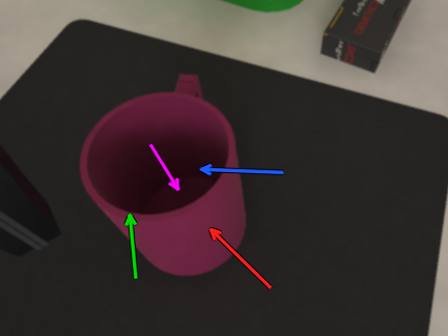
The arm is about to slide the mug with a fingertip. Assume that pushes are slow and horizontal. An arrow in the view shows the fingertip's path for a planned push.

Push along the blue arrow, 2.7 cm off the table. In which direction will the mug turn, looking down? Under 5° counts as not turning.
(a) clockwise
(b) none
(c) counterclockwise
c
